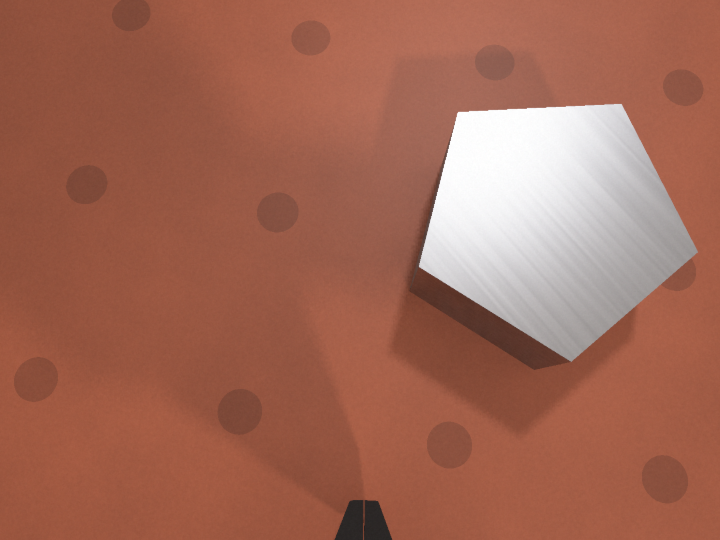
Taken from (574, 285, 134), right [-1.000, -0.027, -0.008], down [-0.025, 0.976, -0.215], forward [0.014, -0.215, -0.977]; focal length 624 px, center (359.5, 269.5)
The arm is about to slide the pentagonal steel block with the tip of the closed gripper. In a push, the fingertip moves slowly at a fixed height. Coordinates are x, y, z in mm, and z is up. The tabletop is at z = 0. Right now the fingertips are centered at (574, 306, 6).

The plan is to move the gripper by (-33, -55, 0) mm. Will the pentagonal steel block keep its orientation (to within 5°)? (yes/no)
yes
